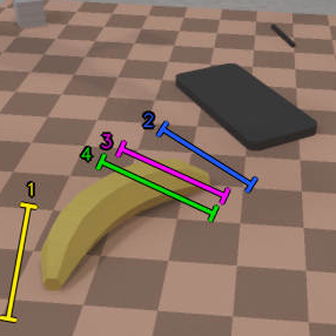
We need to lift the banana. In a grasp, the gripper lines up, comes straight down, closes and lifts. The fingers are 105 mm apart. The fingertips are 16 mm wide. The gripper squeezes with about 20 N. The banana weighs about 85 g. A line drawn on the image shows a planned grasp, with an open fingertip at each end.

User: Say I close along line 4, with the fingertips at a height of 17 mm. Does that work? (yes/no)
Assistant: no
